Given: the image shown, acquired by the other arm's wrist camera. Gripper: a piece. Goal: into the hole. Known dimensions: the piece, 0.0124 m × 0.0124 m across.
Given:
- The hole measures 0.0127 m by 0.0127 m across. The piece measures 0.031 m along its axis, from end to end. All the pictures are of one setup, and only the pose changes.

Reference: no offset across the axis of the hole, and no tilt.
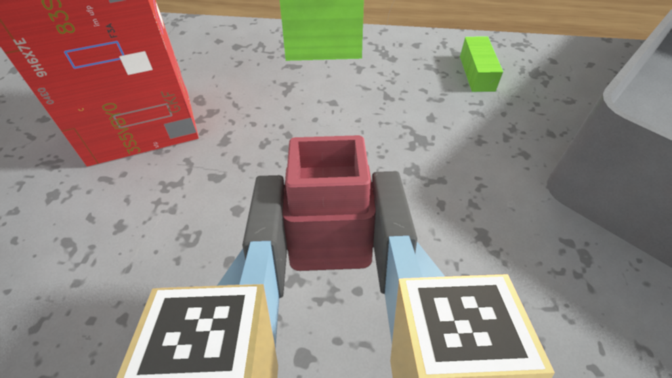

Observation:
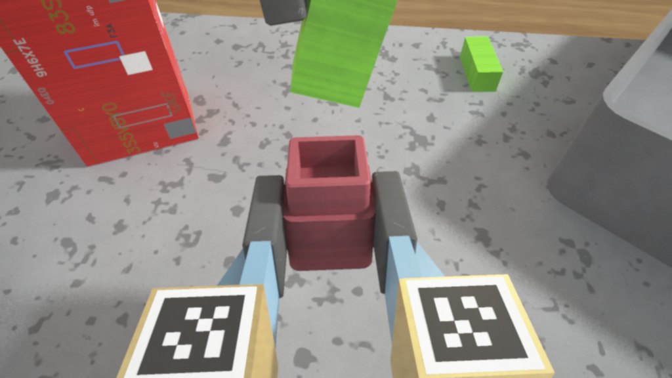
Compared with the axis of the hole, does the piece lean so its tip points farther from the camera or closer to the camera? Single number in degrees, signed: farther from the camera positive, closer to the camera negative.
0
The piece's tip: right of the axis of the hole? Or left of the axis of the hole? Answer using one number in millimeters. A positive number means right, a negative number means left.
0.0
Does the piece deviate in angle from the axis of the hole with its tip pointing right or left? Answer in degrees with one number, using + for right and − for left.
-16
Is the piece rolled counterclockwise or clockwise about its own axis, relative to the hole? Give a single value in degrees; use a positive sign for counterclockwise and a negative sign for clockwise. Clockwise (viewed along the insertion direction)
0
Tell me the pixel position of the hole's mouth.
(327, 158)
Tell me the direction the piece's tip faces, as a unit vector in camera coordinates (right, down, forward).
[-0.27, 0.73, 0.63]

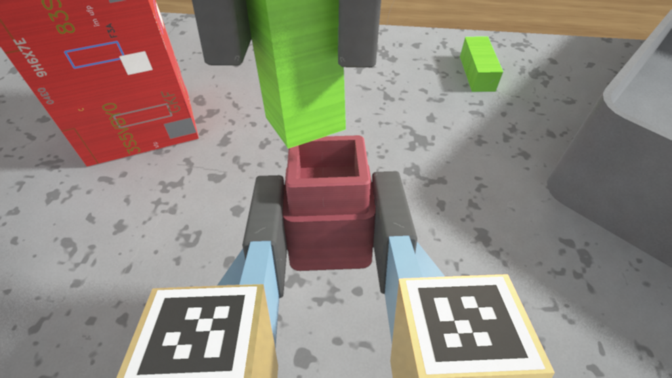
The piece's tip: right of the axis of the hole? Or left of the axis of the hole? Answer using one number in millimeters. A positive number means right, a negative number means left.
-4.3
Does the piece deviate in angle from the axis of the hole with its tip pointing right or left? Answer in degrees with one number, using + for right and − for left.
2
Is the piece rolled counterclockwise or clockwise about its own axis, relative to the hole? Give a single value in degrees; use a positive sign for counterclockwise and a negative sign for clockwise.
25
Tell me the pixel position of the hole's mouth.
(327, 158)
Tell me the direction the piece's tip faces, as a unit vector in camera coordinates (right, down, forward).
[0.04, 0.75, 0.66]

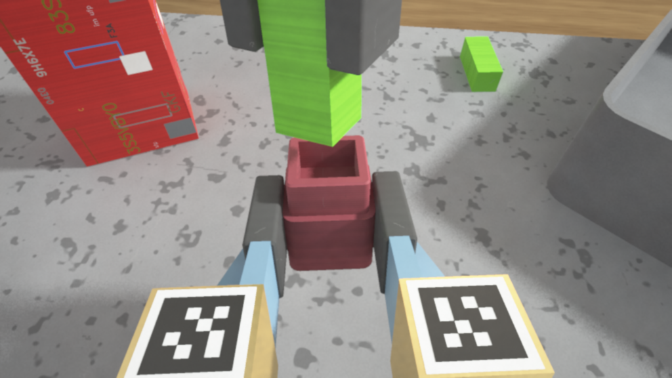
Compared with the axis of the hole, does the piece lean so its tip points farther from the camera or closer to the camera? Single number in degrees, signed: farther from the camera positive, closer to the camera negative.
-6
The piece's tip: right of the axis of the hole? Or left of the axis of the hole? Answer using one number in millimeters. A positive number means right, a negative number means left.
-1.3
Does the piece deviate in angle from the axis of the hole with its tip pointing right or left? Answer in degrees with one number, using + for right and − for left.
1
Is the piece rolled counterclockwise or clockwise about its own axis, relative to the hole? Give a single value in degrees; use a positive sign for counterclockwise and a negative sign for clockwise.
-30
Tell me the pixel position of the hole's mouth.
(327, 158)
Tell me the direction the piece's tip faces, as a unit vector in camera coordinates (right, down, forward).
[0.03, 0.81, 0.59]

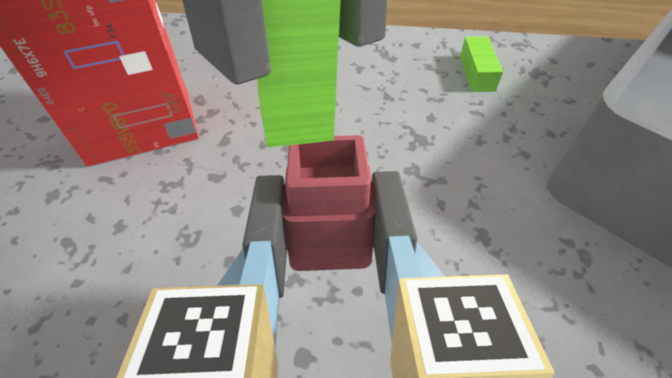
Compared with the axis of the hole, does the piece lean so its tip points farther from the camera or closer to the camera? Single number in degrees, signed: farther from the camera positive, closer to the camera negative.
3
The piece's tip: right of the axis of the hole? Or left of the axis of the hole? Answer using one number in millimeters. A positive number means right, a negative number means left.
-5.9
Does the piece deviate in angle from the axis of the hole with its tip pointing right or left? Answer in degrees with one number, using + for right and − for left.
-3
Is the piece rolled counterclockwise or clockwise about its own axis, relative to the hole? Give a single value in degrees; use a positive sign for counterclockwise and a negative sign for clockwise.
11
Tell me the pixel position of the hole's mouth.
(327, 158)
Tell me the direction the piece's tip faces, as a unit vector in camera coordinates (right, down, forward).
[-0.04, 0.71, 0.70]

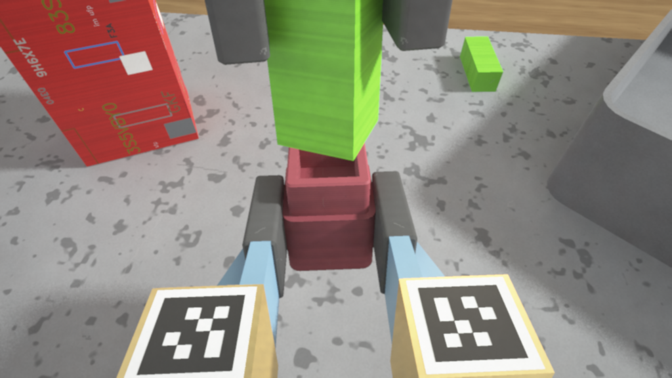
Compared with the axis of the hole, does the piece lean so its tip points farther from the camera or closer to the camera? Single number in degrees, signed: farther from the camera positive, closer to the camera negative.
-3
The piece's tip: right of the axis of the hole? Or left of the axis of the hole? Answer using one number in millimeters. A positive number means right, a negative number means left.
0.6
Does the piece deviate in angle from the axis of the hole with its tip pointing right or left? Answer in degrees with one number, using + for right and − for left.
0
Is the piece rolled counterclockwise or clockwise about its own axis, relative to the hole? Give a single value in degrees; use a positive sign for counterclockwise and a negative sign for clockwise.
-23
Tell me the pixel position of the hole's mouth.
(327, 158)
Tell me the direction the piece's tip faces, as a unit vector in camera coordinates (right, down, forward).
[0.01, 0.78, 0.63]

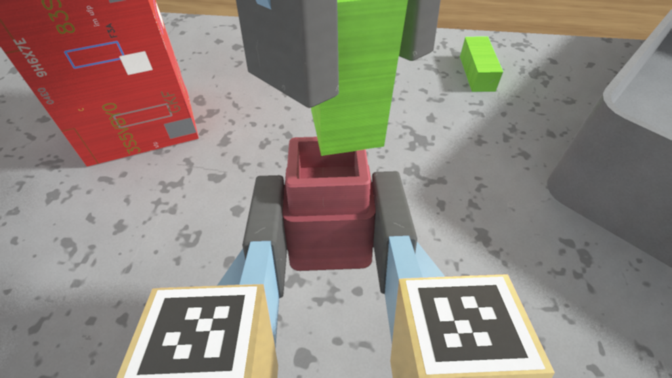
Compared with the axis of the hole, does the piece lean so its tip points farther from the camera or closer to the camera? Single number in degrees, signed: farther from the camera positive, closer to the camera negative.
12
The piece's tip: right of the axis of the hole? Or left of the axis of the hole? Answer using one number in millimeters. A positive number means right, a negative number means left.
4.0
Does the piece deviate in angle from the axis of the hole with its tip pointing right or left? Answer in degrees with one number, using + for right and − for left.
-1
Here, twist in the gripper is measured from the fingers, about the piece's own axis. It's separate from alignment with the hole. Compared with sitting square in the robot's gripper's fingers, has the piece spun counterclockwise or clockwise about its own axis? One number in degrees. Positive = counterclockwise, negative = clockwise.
-30
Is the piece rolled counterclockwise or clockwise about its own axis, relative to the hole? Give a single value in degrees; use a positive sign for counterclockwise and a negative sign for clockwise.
9
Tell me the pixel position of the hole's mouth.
(327, 158)
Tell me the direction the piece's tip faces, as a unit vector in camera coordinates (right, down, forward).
[-0.02, 0.59, 0.80]

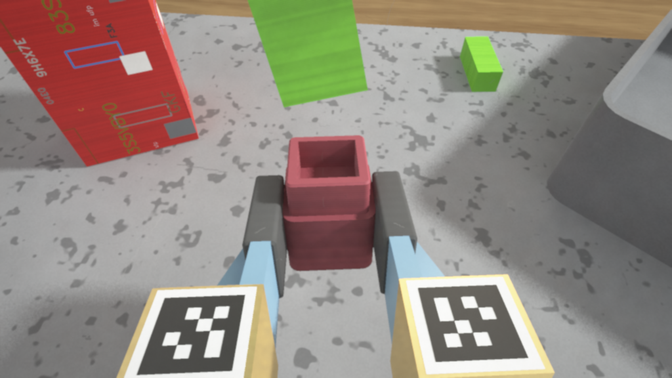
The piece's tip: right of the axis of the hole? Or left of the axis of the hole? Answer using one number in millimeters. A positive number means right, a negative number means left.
0.0
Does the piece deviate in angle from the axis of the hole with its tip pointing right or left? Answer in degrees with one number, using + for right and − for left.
11
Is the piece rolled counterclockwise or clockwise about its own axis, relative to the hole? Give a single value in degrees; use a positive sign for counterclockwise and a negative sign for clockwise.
0
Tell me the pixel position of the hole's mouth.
(327, 158)
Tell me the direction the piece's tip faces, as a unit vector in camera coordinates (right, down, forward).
[0.20, 0.73, 0.65]
